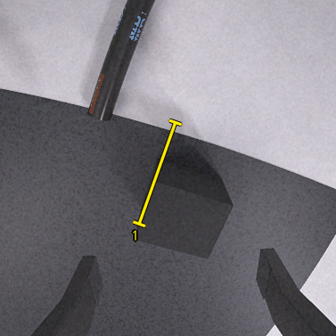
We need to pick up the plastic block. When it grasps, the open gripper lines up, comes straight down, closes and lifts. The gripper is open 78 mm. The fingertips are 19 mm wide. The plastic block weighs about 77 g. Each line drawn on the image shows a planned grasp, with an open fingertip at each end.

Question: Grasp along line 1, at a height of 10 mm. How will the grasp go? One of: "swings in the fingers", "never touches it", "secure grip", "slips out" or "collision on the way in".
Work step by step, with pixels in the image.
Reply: Open fingertips: [139, 223] and [175, 122]
Way in: clear.
The fingers overlap it by 34 mm from their tips.
Width at the pads: 41 mm
Once gripped, the pads press on it head-on.
Weight: about 77 g
Center of mass: [181, 206], 21 mm horizontally from the middle of where it's gripped
The pads can hold that.
Answer: secure grip
